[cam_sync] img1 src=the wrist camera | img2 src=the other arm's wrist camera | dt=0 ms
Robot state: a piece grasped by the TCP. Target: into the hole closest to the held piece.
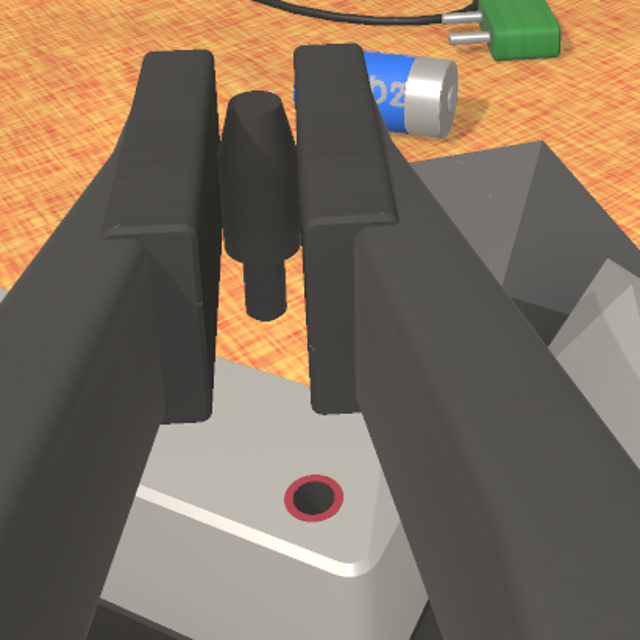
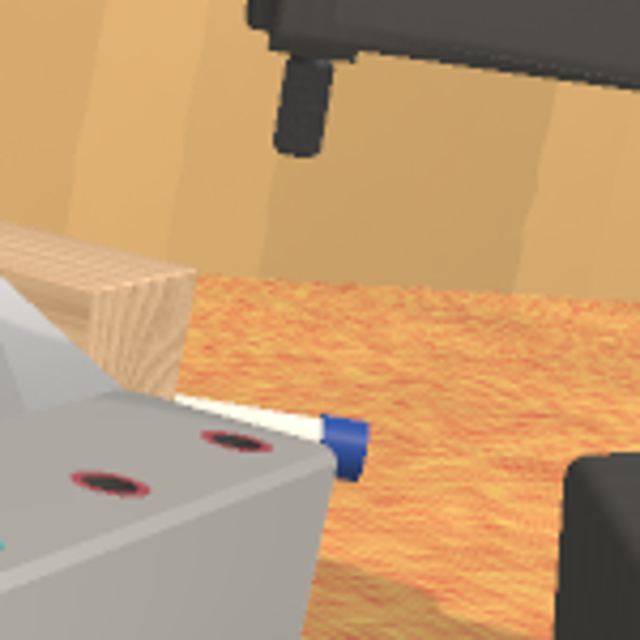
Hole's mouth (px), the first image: (313, 497)
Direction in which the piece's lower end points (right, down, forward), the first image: [0.02, 0.91, 0.42]
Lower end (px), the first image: (266, 312)
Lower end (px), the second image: (295, 155)
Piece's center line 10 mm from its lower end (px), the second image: (309, 65)

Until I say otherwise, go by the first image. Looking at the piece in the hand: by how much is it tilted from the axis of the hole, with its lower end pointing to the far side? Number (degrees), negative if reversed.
-1.8
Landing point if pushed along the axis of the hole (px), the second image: (236, 450)

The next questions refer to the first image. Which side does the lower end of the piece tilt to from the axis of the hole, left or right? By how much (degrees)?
Left, 1.7 deg

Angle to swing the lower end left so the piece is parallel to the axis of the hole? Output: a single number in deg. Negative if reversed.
-1.7
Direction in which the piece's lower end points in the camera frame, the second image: [-0.14, 0.96, 0.25]
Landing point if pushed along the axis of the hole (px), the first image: (283, 497)

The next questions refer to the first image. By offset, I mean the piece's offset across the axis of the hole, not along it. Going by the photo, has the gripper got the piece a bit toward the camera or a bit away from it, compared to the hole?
A bit away from the camera, 1 mm.

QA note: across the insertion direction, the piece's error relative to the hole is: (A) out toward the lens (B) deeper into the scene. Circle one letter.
B
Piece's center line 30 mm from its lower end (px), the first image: (255, 111)
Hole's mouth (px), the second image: (236, 442)
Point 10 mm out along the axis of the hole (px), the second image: (253, 359)
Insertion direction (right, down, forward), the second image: [-0.17, 0.95, 0.27]
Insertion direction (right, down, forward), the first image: [0.04, 0.89, 0.45]
